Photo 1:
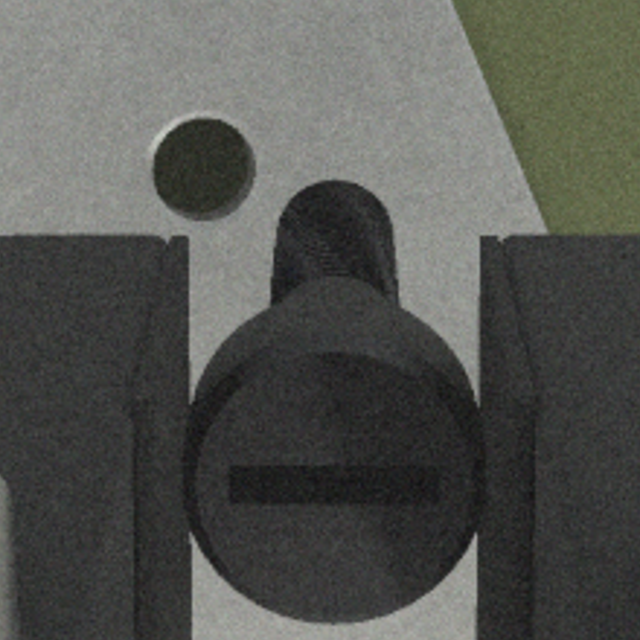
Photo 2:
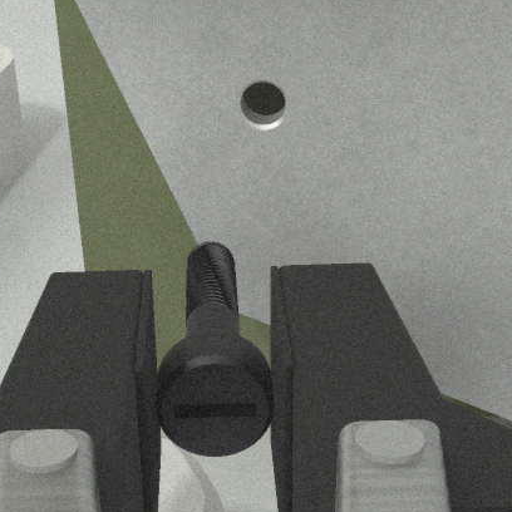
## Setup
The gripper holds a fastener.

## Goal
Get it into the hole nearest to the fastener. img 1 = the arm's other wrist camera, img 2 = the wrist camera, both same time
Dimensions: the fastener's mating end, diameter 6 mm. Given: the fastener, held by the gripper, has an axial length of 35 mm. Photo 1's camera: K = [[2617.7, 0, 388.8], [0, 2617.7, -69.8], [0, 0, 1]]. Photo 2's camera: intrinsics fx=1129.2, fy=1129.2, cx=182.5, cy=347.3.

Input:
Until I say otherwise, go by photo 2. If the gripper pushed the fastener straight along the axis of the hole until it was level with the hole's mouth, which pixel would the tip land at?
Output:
(251, 119)

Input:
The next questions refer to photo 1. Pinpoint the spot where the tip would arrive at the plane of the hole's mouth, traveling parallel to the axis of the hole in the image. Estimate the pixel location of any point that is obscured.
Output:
(230, 135)

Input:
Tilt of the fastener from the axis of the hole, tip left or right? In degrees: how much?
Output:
9° right

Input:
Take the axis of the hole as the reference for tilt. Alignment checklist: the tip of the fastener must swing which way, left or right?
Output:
left

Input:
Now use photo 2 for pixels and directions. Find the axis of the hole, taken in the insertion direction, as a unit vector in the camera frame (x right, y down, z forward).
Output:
[0.16, -0.57, 0.81]

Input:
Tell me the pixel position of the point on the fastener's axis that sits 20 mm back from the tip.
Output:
(212, 338)

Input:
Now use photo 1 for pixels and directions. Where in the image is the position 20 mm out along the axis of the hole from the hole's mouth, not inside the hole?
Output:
(242, 213)

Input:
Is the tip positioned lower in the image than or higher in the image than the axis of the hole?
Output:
higher

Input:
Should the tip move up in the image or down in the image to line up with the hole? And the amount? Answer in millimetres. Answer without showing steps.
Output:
2.3 mm down

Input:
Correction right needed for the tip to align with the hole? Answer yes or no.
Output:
no

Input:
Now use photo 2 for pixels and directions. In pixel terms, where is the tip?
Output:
(210, 262)

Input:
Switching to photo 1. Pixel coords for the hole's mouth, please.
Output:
(205, 170)

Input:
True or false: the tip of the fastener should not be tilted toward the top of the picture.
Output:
True

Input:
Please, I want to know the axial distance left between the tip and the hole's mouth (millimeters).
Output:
43.7

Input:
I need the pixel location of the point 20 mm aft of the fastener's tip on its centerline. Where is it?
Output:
(334, 359)

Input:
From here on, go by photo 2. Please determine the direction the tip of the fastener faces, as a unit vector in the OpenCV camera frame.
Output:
[0.01, -0.47, 0.88]

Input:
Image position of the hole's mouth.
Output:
(262, 105)

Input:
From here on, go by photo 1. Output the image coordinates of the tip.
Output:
(334, 234)

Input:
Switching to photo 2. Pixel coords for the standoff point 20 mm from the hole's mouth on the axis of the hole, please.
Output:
(247, 162)

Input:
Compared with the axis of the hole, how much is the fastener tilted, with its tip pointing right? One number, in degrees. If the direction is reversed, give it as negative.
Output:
-7
